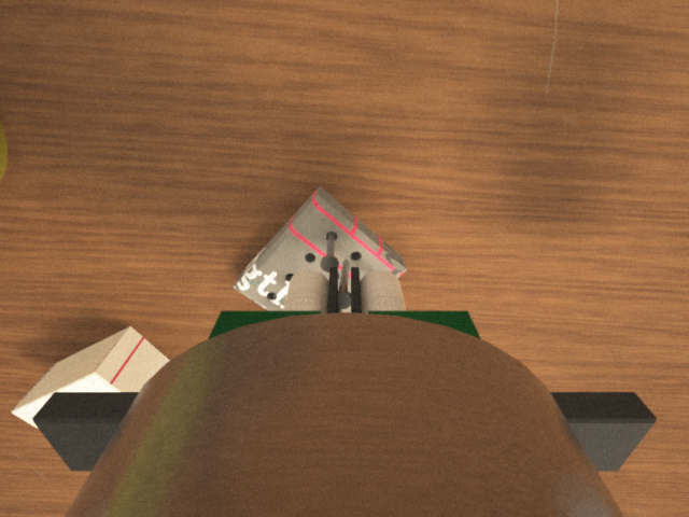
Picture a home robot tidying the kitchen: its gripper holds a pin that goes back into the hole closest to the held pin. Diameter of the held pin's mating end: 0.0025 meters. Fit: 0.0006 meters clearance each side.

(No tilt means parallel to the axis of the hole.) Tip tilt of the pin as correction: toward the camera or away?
As correction, the tip should be tilted 6° toward the camera.
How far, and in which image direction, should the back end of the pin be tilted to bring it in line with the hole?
2° to the right
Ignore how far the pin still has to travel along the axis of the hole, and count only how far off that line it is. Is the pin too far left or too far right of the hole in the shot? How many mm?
Left, 3 mm
